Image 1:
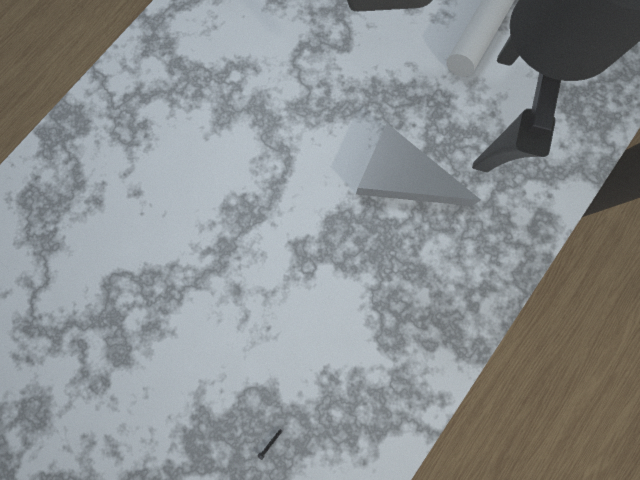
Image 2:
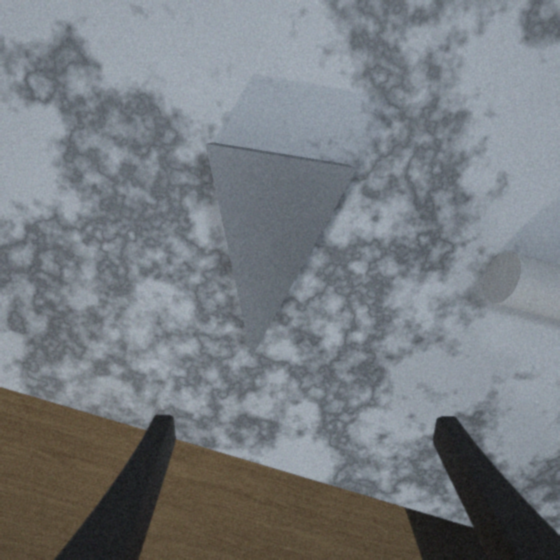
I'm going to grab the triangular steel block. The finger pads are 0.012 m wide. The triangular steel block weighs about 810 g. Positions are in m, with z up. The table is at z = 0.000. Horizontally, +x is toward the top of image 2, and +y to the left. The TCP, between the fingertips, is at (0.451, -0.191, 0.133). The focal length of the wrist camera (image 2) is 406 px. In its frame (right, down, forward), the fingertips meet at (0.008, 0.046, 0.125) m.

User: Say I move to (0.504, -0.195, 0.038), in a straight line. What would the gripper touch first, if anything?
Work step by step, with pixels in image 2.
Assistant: Path of the gripper's tip: (305, 428) to (300, 202)
Height above the table: 0.133 m to 0.038 m
Nothing is in the way.
Answer: Nothing
